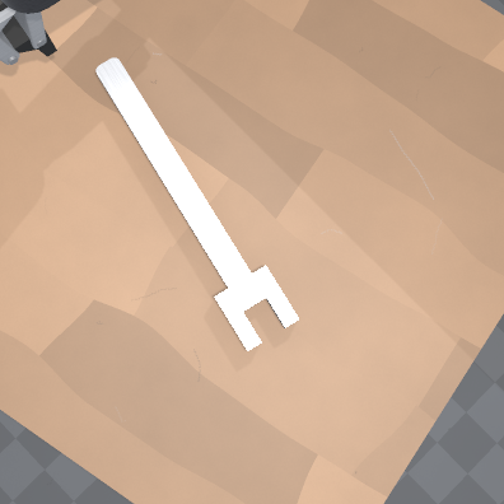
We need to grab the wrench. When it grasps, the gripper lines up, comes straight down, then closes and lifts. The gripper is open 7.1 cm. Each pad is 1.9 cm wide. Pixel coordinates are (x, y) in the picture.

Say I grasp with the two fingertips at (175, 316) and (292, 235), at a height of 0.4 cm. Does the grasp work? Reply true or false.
true
